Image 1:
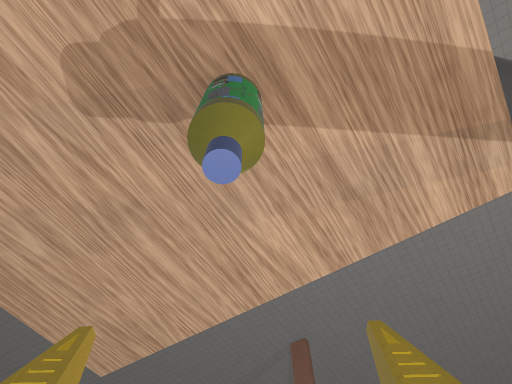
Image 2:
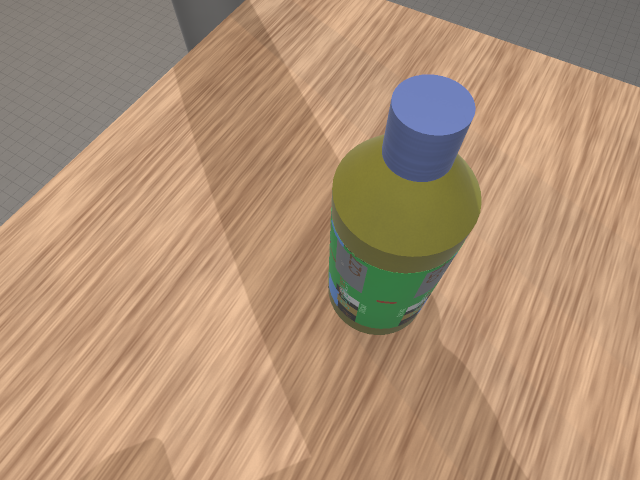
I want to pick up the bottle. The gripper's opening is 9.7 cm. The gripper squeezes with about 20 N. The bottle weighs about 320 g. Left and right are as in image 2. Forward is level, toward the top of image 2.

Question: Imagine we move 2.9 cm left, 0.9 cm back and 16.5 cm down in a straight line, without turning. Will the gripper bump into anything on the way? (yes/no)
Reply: no
